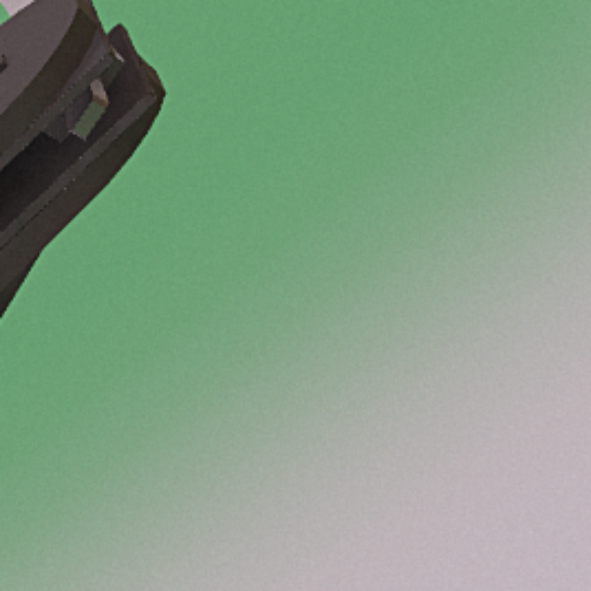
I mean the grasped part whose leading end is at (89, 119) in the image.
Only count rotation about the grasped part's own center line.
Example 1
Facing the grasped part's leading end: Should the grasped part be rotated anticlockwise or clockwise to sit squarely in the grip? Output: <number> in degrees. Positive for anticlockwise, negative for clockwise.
-12
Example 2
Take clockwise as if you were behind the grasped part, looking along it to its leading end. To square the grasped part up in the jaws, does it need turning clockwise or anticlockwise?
Anticlockwise
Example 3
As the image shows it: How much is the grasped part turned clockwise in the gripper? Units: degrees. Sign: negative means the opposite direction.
-12
